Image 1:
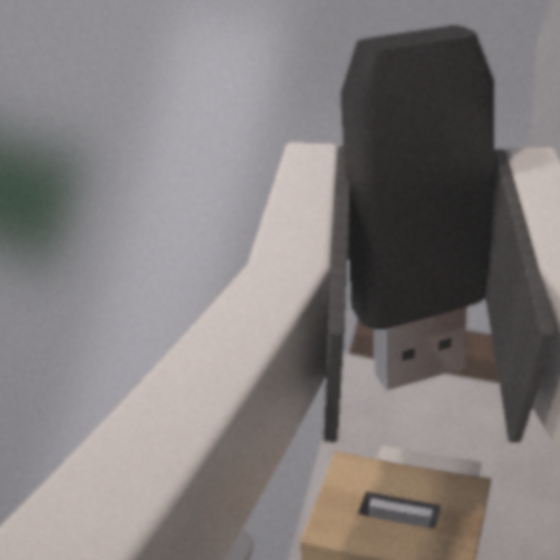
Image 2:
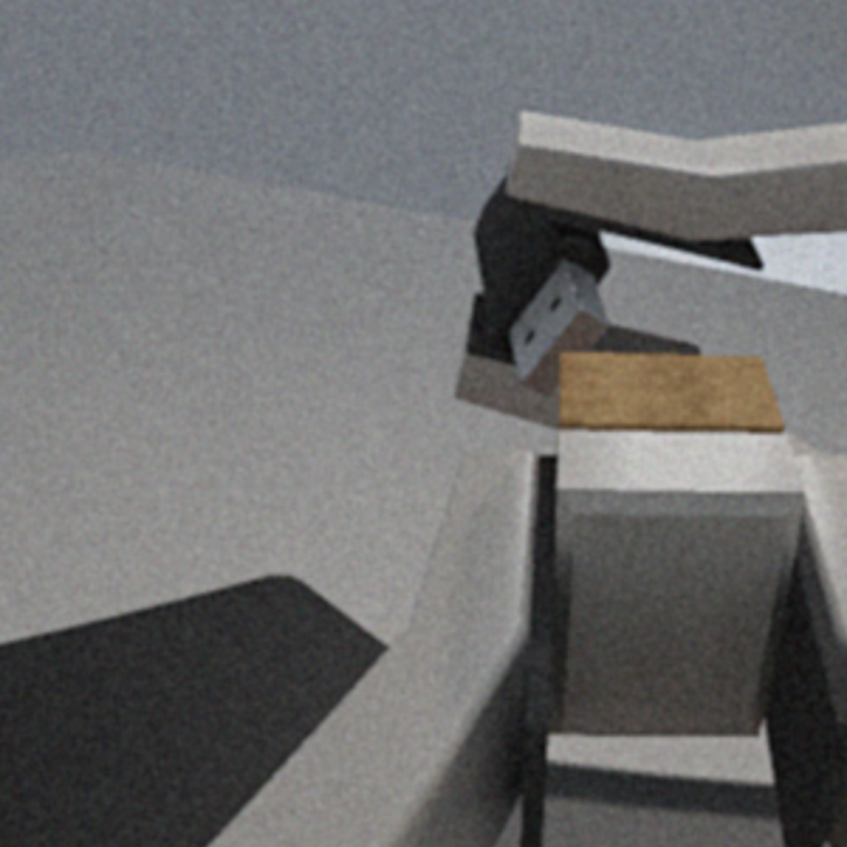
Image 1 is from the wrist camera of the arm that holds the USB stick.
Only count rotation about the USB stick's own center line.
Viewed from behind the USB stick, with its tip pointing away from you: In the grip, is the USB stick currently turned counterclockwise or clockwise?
counterclockwise
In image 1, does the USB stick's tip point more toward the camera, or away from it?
away
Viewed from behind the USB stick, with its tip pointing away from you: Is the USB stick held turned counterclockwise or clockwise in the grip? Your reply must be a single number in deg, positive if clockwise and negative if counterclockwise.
-20
